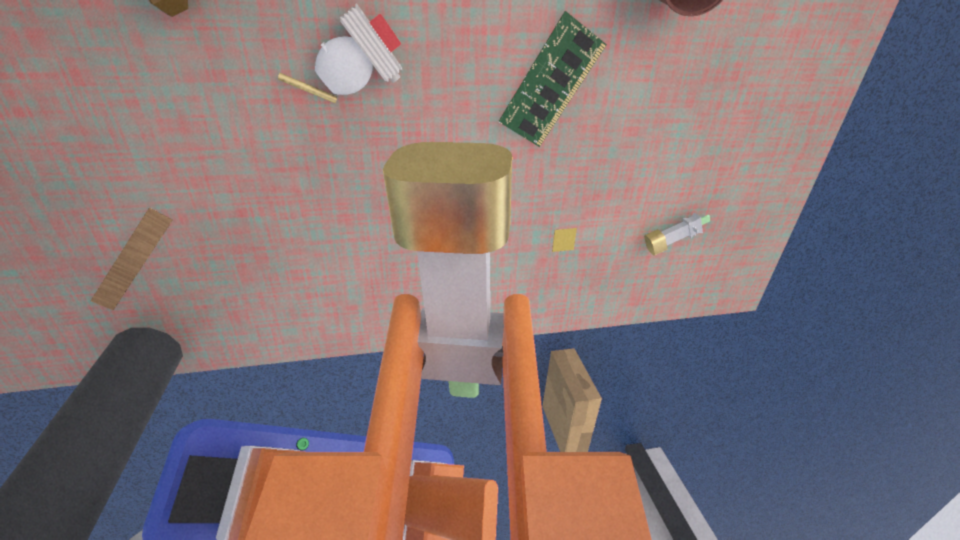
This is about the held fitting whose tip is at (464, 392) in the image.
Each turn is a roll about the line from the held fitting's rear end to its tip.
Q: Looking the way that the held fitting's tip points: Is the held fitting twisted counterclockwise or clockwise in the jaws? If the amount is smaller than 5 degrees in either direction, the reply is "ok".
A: Clockwise

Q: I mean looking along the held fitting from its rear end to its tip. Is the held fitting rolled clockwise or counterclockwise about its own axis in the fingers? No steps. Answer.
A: Clockwise
